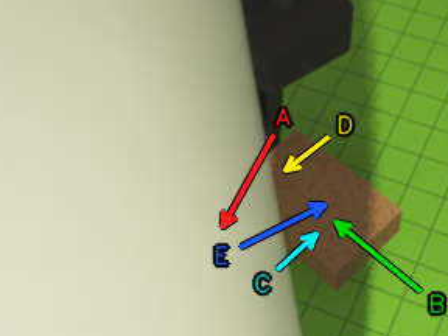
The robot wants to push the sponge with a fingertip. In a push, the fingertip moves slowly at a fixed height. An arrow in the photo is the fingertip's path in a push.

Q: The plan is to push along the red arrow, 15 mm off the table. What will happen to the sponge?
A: It slides, and turns counterclockwise by about 20° (seen from above).
